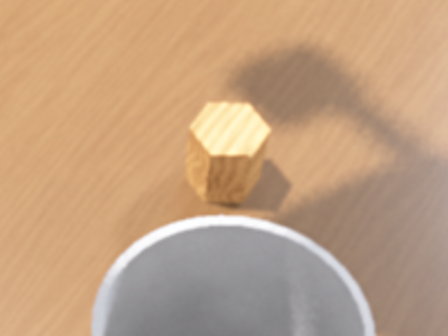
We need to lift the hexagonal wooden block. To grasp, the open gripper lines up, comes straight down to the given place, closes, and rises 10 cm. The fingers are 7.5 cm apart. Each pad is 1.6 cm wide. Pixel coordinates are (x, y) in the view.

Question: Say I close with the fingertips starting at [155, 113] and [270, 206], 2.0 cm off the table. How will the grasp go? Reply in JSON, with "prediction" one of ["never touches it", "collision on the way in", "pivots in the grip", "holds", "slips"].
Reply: {"prediction": "holds"}
